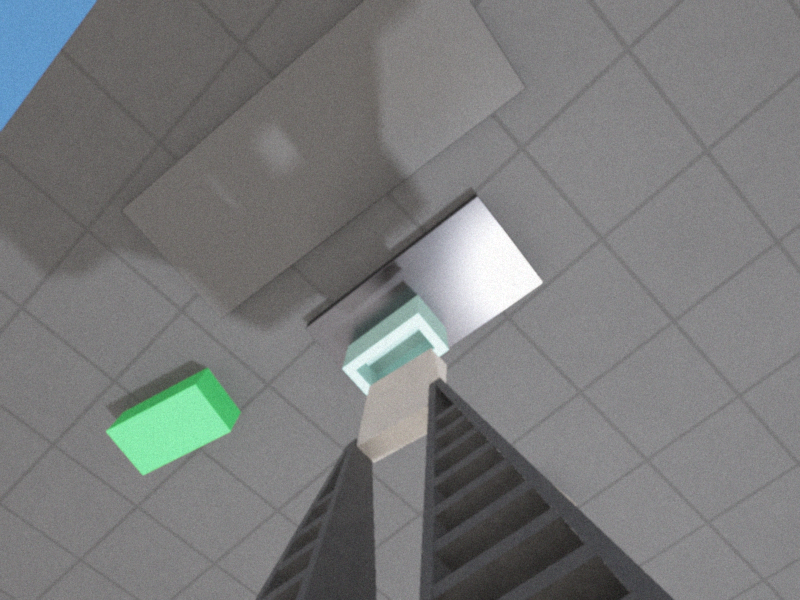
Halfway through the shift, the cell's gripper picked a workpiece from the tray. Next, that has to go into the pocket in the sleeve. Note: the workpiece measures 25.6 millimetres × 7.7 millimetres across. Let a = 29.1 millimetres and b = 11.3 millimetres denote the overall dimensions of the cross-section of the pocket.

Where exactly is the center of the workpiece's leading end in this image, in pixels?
(406, 375)

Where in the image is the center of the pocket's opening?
(395, 359)

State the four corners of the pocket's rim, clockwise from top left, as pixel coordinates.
(355, 370), (416, 325), (435, 348), (374, 391)

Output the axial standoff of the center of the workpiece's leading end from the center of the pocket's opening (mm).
28.7 mm

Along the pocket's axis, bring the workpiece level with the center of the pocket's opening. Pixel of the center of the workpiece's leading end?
(408, 338)

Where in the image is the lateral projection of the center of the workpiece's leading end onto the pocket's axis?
(392, 398)

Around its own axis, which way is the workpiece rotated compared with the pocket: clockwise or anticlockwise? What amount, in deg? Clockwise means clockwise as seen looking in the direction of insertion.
0°

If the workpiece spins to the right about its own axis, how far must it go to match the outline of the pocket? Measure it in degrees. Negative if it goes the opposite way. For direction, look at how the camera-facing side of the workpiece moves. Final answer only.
0

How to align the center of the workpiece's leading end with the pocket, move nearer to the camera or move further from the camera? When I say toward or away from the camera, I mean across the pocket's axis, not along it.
further

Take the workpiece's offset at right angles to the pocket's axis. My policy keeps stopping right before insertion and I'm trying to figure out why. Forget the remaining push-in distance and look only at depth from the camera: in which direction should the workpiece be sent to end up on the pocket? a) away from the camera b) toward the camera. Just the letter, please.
a

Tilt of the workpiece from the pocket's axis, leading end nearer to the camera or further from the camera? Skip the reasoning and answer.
nearer

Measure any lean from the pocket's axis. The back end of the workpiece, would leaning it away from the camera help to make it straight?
No

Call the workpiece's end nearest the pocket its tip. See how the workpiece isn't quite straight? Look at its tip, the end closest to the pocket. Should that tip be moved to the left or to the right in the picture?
Left

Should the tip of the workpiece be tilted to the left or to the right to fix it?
The tip should be tilted to the left.
